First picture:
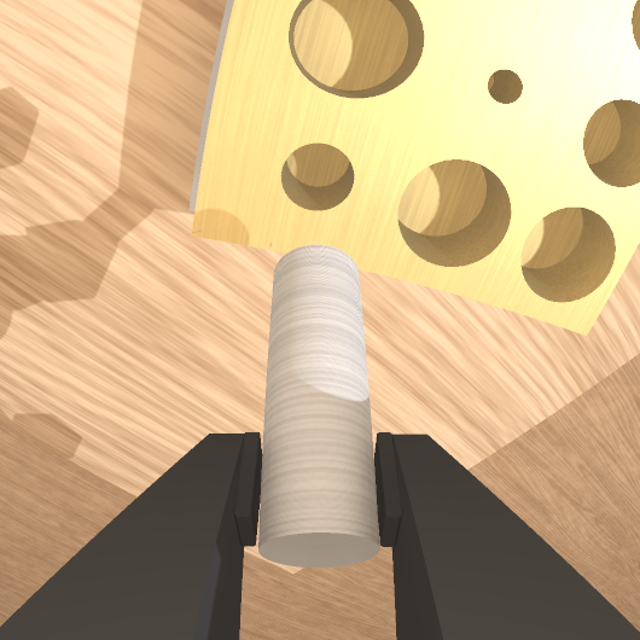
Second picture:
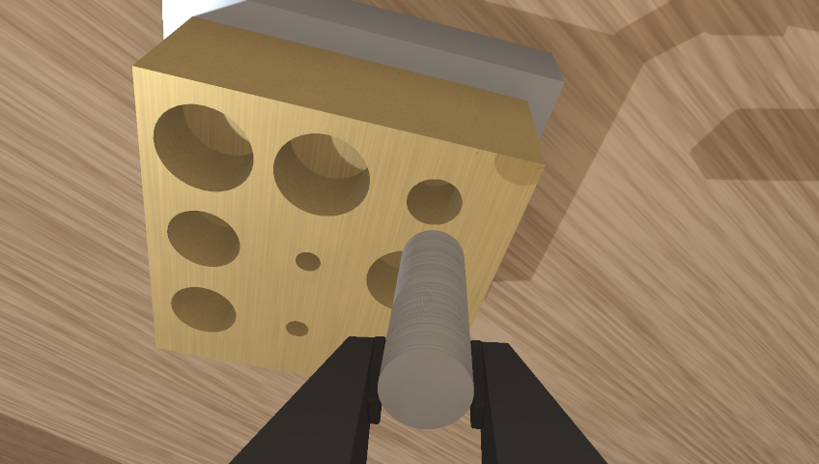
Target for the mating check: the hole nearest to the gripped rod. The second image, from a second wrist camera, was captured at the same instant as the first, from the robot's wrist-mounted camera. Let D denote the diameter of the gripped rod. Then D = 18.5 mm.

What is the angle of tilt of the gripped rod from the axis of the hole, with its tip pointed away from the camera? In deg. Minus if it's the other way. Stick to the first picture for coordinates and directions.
-16

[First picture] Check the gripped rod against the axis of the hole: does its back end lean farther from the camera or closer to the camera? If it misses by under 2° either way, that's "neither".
Farther

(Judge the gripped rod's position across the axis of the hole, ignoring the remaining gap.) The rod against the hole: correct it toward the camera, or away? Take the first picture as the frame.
toward the camera
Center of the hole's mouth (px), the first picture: x=317, y=177
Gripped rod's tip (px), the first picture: x=316, y=277
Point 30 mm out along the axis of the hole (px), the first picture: x=316, y=209
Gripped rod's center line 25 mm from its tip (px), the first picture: x=317, y=367
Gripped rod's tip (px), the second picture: x=432, y=259
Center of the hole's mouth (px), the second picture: x=434, y=202
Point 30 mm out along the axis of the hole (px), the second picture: x=432, y=255
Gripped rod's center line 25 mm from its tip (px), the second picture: x=430, y=301
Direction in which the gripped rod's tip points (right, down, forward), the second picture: [0.06, -0.37, 0.93]
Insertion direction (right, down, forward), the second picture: [0.05, -0.62, 0.79]
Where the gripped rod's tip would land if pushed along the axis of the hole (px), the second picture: x=435, y=177
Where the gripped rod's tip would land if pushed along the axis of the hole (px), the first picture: x=317, y=212

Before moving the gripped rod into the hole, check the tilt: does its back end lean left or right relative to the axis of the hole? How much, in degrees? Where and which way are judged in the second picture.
1° left
